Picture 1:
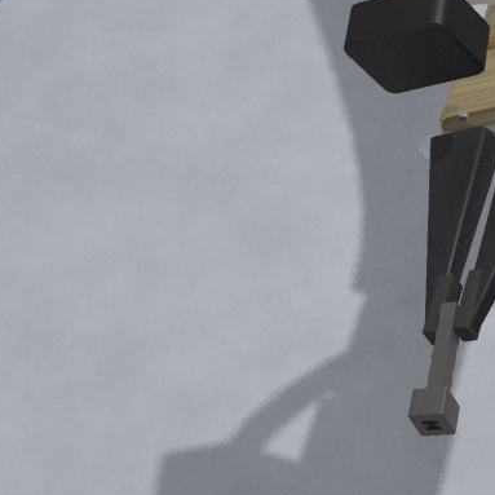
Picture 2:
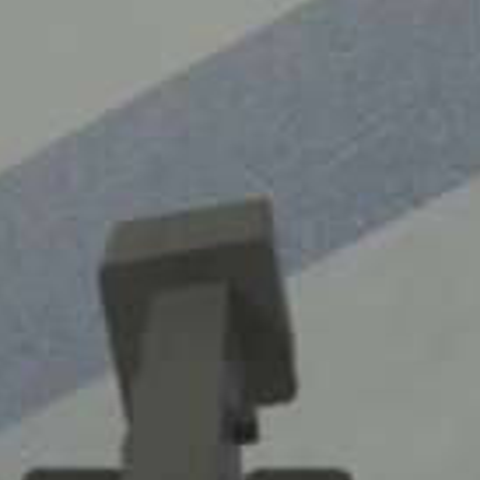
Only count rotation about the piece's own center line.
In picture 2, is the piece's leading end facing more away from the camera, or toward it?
away

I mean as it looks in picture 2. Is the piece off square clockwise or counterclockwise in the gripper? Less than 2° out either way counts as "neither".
counterclockwise

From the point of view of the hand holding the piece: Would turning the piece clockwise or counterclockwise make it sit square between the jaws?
clockwise

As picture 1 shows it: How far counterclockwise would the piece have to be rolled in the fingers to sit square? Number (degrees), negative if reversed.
9.3

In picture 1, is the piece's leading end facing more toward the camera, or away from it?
toward
